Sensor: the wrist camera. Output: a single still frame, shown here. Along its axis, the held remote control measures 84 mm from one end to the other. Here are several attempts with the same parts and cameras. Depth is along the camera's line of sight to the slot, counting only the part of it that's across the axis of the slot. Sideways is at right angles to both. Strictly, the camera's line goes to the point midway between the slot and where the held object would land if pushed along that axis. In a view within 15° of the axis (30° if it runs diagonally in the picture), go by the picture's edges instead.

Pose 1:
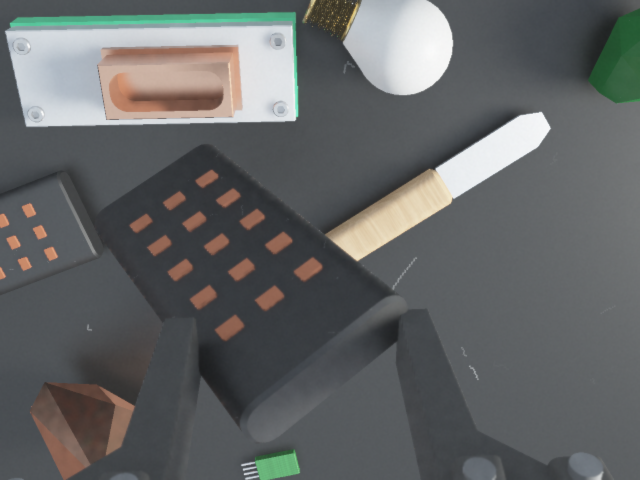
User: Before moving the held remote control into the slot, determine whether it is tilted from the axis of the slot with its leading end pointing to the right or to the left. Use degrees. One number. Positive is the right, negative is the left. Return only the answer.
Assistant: -29
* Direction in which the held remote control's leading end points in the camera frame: [-0.54, -0.45, 0.71]

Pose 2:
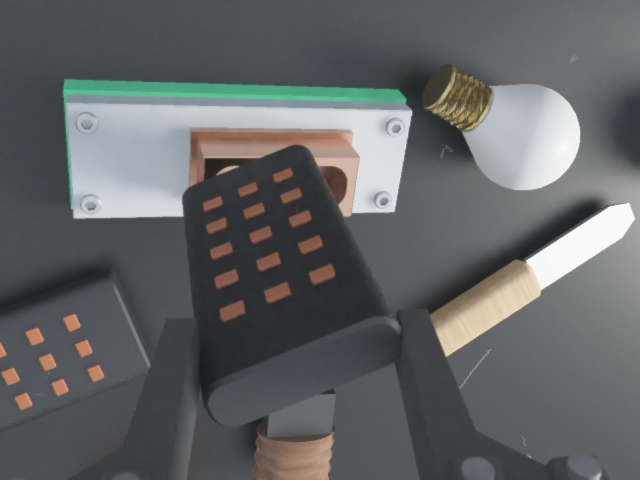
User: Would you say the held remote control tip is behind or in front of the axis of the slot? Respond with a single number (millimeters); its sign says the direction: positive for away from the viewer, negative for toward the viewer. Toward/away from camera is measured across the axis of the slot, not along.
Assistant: -9.6
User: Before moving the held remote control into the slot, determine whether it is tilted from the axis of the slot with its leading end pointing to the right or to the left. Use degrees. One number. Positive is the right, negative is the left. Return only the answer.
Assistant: 2
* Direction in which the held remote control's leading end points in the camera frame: [-0.21, -0.50, 0.84]

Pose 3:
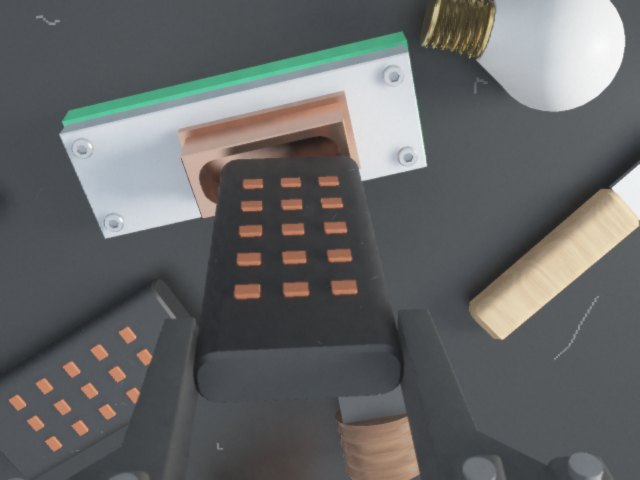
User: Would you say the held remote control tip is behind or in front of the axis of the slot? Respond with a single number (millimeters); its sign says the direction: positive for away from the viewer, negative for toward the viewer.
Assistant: 0.8
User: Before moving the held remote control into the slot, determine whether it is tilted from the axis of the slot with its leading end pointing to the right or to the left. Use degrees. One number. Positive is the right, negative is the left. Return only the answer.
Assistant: 0
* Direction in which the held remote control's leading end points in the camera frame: [-0.06, -0.52, 0.85]

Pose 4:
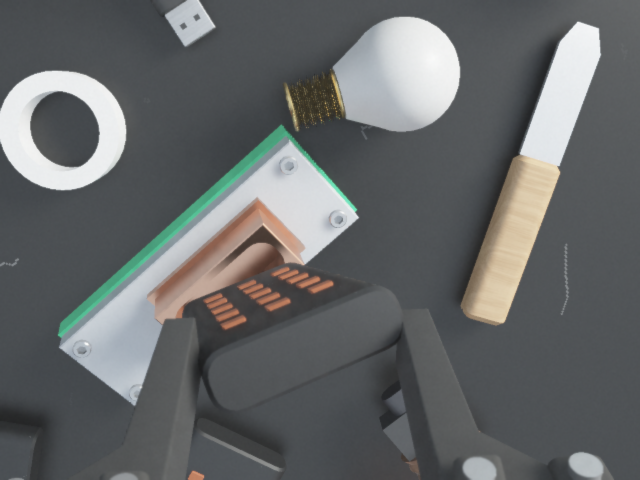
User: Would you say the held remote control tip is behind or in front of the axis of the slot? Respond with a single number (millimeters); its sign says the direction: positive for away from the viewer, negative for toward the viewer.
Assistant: -5.3
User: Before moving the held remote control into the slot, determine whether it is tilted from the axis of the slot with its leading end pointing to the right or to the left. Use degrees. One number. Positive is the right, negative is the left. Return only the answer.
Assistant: -6
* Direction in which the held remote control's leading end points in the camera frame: [-0.23, -0.02, 0.97]

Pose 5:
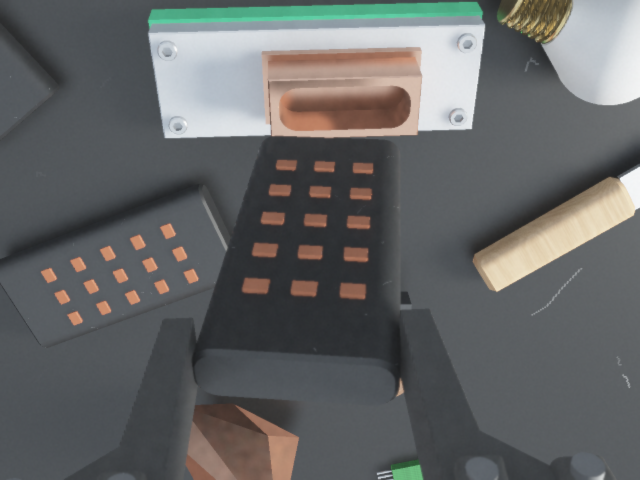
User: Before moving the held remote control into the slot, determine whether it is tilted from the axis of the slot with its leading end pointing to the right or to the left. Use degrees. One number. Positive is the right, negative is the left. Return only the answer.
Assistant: 8
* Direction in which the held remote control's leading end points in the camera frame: [0.09, -0.59, 0.80]

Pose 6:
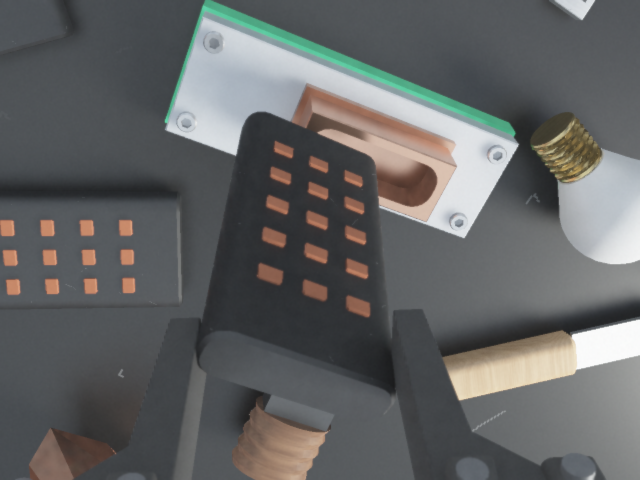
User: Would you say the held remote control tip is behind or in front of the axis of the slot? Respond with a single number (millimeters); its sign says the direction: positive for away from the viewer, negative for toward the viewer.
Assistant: -13.7
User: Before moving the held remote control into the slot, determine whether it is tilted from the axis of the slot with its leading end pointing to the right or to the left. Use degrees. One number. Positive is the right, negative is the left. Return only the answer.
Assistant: 5
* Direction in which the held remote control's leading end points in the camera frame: [0.01, -0.62, 0.79]

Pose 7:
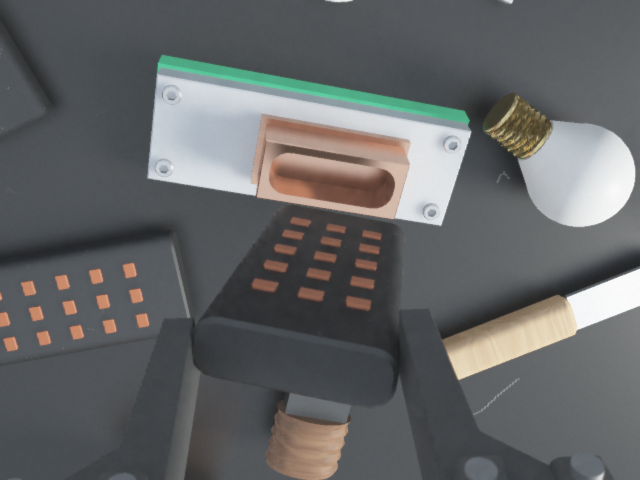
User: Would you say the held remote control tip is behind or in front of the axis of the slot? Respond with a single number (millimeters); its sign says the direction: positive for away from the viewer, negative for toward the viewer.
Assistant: 4.4
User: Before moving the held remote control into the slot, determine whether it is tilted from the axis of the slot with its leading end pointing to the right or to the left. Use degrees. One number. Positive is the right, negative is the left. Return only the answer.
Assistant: 8
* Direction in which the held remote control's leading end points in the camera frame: [0.13, -0.30, 0.95]
